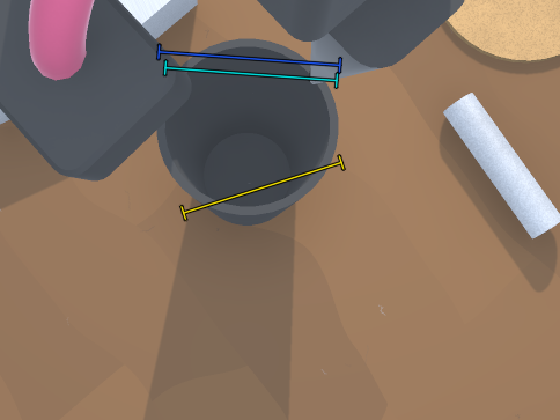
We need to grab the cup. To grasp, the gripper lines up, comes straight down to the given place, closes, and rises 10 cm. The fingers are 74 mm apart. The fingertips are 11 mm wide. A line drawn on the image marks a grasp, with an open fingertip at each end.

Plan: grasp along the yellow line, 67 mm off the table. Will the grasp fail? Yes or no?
No
